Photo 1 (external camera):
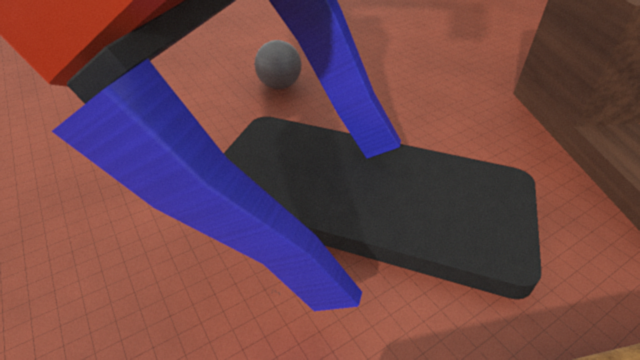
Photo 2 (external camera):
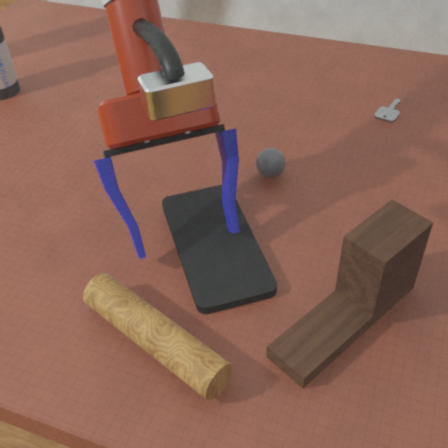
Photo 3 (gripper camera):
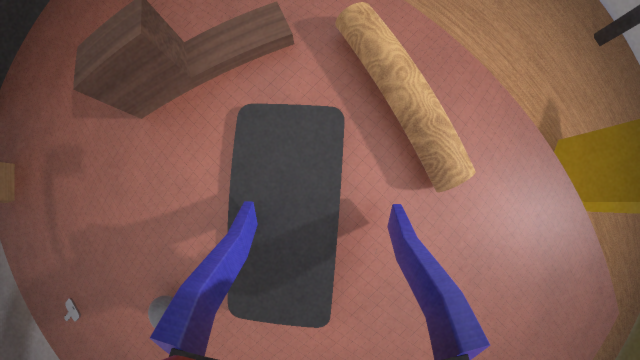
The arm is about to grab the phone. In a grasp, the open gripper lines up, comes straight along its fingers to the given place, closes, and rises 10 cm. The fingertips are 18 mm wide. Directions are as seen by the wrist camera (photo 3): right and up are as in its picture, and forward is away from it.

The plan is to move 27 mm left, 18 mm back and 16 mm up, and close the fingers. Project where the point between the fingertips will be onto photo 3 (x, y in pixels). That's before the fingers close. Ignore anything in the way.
(269, 189)

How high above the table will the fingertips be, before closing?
35 mm

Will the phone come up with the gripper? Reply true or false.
false

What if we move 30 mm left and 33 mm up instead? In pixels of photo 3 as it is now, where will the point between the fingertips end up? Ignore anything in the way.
(269, 158)

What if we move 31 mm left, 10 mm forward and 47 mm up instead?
(272, 137)

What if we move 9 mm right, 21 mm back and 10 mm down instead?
(341, 241)

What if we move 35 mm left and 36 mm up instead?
(262, 152)

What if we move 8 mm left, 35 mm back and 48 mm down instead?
(307, 324)

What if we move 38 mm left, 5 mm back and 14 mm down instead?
(256, 240)
